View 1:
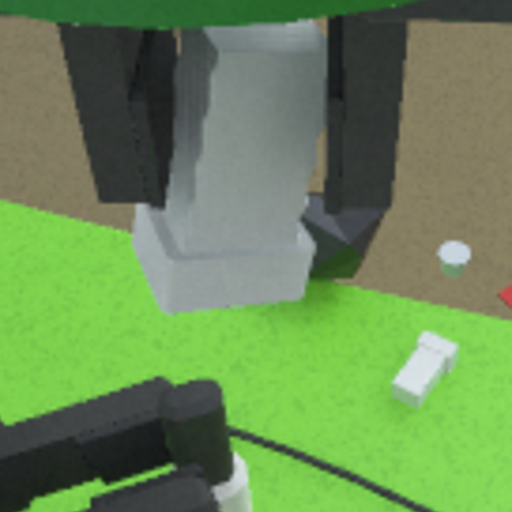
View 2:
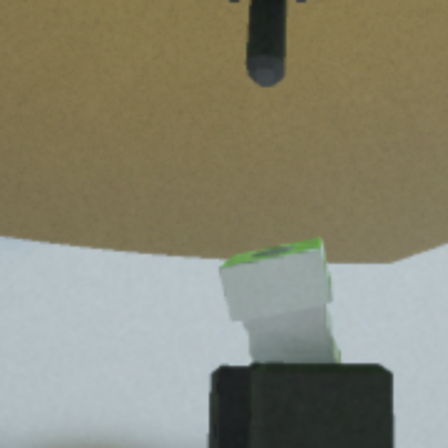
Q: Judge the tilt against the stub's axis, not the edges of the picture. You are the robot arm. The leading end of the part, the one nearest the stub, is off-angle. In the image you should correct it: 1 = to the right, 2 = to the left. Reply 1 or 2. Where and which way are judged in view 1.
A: 1
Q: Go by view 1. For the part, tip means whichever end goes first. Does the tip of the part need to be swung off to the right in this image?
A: Yes.
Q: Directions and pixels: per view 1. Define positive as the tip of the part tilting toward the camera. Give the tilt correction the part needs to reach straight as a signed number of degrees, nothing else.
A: -16
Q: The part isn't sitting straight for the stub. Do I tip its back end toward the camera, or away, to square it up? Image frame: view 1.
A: Toward
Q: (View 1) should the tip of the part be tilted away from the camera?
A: yes
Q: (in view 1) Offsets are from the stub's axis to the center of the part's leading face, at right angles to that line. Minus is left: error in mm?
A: 7.1 mm
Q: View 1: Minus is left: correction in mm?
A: -7.1 mm
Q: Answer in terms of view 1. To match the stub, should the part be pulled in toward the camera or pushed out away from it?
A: Pulled in
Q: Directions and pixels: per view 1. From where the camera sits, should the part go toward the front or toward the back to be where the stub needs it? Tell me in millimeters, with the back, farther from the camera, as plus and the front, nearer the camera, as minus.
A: -2.8 mm
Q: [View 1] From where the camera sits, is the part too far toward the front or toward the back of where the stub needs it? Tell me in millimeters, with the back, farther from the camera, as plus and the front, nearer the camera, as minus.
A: +2.8 mm
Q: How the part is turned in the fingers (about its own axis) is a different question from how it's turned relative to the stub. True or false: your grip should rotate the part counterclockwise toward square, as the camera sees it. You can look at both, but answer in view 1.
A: False
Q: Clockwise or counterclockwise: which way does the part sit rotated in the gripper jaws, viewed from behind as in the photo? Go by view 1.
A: Counterclockwise
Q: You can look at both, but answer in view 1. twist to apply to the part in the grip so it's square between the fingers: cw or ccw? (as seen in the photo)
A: cw
